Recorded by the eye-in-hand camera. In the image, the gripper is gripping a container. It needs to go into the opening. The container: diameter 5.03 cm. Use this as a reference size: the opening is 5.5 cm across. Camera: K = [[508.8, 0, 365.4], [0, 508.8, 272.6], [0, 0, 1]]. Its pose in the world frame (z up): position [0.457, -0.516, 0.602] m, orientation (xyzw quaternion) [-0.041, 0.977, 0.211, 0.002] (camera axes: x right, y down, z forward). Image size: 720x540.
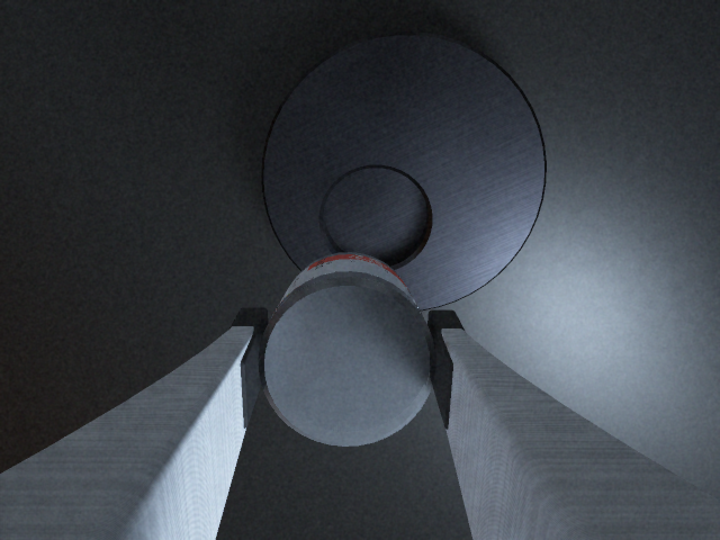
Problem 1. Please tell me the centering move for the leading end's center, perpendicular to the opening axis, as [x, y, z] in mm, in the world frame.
[-9.3, -12.1, 0.0]
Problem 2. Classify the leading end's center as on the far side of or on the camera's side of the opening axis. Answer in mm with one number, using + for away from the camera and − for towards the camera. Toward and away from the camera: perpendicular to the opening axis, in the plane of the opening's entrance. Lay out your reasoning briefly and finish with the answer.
Leading end at (348, 316), opening at (375, 221)
Gap along the axis ≈ 80.3 mm
Pushed straight in, it lands at (356, 241)
Its miss has a component of 21.5 px away from the camera
Scale that way ≈ 1.8 px/mm
Offset = 21.5 / 1.8 = 11.9 mm
Answer: 11.9
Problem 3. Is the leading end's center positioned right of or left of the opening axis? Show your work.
Leading end at (348, 316), opening at (375, 221)
Gap along the axis ≈ 80.3 mm
Pushed straight in, it lands at (356, 241)
Its miss has a component of 18.2 px left
Scale that way ≈ 1.91 px/mm
Offset = 18.2 / 1.91 = 9.5 mm
Answer: left
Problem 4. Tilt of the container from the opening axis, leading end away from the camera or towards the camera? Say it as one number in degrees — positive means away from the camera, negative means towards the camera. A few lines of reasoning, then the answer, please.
If it were straight, the container would be seen about 29° from end-on
It's seen about 15° from end-on
Its tail end leans 29 - 15 = 14° towards the camera, so its leading end points away from the camera
Answer: 14
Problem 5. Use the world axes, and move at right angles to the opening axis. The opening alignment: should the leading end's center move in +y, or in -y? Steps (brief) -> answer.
Move right ≈ 9.5 mm, along [-1.00, -0.02, 0.00]
Move away from the camera ≈ -11.9 mm, along [-0.02, 1.00, 0.00]
y: 9.5 × -0.02 + -11.9 × 1.0 = -12.1 mm
Answer: -y
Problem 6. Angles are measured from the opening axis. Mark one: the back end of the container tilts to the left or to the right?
right
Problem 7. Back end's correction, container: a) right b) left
b
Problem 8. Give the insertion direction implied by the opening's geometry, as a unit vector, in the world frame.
[0.00, 0.00, -1.00]
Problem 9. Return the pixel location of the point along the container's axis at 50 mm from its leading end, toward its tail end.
(347, 360)
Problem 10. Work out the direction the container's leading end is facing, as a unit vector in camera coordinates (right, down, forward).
[-0.03, -0.17, 0.98]
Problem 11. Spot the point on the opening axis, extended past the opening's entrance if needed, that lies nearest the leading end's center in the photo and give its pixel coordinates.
(375, 289)
